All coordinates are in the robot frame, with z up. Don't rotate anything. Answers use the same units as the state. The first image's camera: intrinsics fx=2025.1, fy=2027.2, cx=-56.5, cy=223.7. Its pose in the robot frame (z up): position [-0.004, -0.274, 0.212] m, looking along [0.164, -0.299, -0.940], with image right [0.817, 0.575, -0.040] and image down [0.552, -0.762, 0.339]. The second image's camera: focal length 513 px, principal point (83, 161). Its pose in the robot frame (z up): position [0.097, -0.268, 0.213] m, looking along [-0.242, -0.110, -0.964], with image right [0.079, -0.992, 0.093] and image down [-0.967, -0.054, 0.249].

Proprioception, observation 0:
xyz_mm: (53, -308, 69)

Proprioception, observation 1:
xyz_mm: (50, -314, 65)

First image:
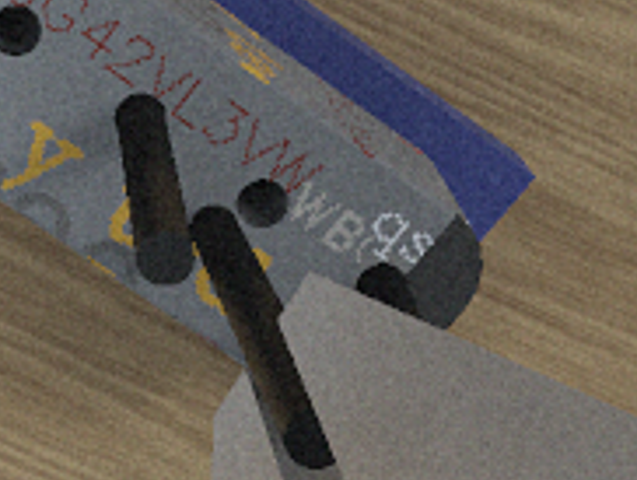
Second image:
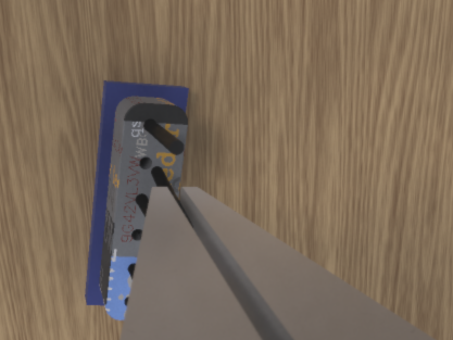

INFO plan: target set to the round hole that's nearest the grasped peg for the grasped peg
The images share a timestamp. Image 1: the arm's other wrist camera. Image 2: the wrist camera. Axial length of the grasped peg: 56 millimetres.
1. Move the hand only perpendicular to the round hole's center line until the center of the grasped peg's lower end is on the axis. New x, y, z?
(53, -310, 65)
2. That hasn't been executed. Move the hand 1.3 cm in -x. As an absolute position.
(37, -314, 65)
